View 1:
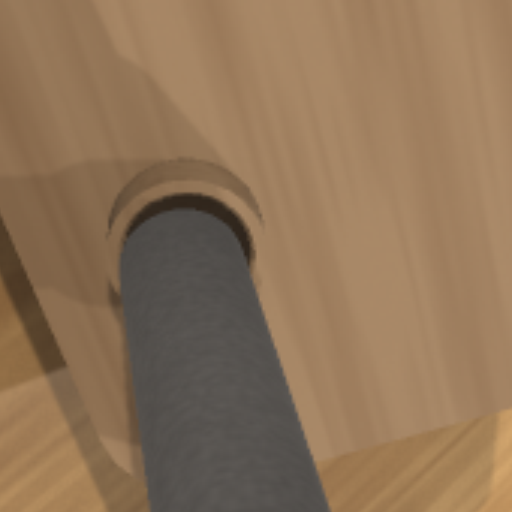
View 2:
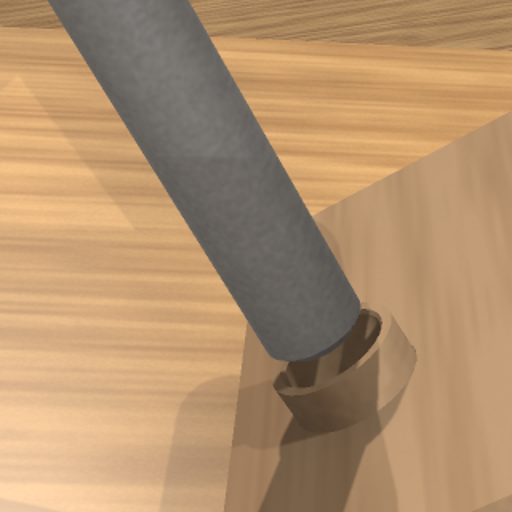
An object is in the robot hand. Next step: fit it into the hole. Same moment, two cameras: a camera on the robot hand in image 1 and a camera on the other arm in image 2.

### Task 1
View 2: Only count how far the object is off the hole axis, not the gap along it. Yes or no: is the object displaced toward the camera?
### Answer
No

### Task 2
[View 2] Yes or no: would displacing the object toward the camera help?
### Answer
Yes

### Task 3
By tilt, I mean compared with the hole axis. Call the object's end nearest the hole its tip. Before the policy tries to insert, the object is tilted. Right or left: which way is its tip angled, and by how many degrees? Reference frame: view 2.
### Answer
Left, 3.1 degrees

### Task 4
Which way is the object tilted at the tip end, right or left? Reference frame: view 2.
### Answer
Left

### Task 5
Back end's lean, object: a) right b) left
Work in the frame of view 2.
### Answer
a

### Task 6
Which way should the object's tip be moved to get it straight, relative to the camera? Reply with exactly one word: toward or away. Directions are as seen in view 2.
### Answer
toward
